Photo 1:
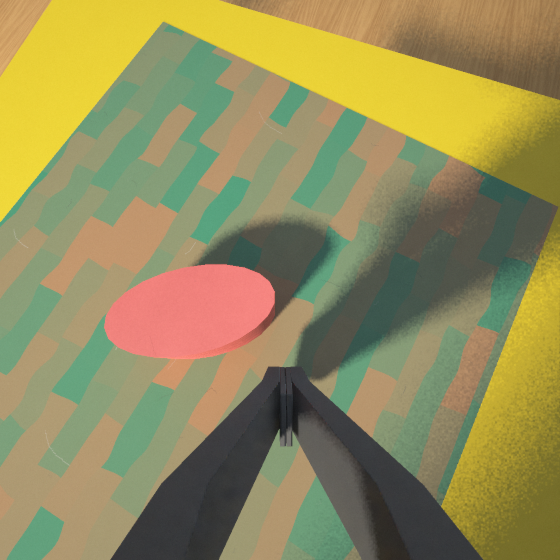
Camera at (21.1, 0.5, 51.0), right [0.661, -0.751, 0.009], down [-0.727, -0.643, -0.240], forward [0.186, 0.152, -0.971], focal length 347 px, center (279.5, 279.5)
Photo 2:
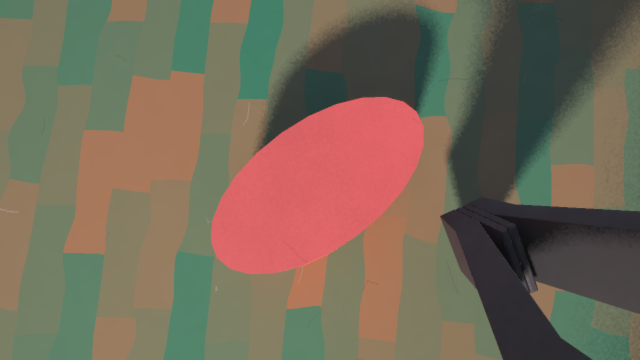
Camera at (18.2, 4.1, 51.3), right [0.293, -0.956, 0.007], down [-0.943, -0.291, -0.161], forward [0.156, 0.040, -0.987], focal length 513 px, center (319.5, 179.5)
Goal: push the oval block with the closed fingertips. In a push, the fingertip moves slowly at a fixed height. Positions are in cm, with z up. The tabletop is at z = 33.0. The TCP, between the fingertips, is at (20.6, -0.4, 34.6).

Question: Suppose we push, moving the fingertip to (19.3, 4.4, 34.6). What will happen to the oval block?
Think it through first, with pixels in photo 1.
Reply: The push goes from (284, 388) to (188, 337).
In photo 1, it goes mostly left.
The center of mass is at (200, 315).
The push's line passes below the center of mass.
Pushing left, below the center of mass, turns it clockwise.
Answer: It slides, and turns clockwise by about 25° (seen from above).
